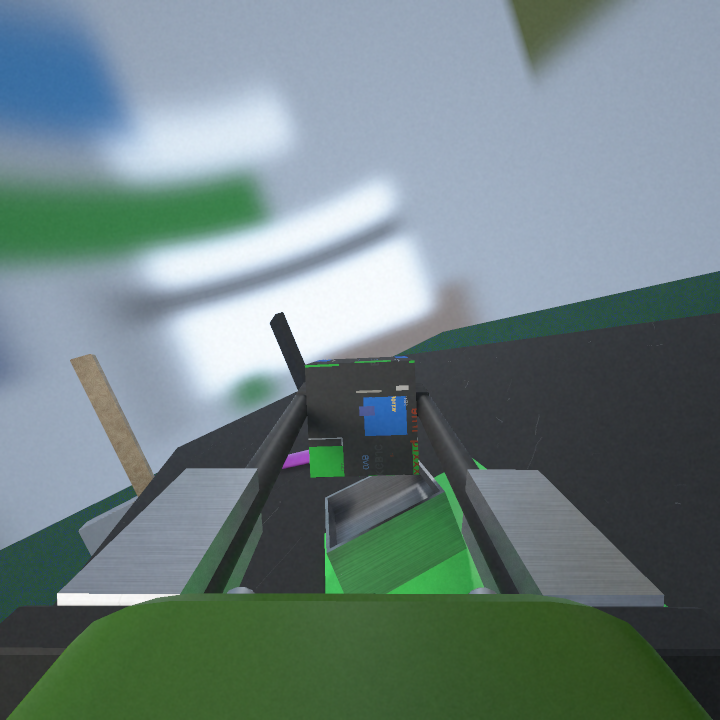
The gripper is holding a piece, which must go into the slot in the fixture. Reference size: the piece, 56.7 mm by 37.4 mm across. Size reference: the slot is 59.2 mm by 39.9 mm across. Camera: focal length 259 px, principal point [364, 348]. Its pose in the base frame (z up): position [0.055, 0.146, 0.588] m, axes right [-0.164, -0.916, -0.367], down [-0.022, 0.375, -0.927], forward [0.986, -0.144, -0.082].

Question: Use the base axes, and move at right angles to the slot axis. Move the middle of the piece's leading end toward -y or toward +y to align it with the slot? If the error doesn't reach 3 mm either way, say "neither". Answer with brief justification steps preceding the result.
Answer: Move to the right ≈ -1.0 mm, along [0.02, -1.00, 0.00]
Move further from the camera ≈ -9.6 mm, along [1.00, 0.02, 0.00]
y: -1.0 × -1.0 + -9.6 × 0.02 = 0.8 mm
So: neither
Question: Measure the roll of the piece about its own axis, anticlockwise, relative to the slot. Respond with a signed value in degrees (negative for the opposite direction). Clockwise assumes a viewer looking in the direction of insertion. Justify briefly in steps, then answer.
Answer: Across its lower end, its midline runs from [317, 461] to [413, 458]
Matched to the slot, that would run from [316, 465] to [411, 454]
So it's rolled about 11° clockwise
So: -11
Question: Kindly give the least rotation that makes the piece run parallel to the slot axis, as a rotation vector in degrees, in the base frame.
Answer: [-19, 0, 0]
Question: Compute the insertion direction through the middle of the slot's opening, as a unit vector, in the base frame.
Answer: [0.00, 0.00, -1.00]
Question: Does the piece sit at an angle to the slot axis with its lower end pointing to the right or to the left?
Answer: Left
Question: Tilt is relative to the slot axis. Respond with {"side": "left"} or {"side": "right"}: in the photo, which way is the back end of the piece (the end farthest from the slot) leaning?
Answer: {"side": "right"}
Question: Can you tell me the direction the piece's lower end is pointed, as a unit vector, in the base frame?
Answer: [-0.01, 0.33, -0.94]
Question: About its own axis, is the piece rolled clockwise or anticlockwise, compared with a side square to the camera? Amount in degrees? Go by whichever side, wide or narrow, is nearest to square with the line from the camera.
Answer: Clockwise, 3 degrees
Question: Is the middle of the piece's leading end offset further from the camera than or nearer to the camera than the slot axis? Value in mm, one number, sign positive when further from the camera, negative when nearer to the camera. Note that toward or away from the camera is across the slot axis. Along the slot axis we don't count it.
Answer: 9.6
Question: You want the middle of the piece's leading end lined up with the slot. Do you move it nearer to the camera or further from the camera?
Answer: Nearer
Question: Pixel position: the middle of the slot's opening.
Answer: [377, 494]
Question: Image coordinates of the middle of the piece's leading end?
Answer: [365, 460]
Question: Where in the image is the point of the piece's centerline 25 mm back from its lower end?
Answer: [363, 418]
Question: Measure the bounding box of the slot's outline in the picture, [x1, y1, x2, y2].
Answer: [327, 456, 440, 548]
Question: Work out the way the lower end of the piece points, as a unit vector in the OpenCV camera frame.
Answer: [0.05, 1.00, 0.02]
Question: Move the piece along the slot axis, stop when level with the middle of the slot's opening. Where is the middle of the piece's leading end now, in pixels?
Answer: [375, 484]
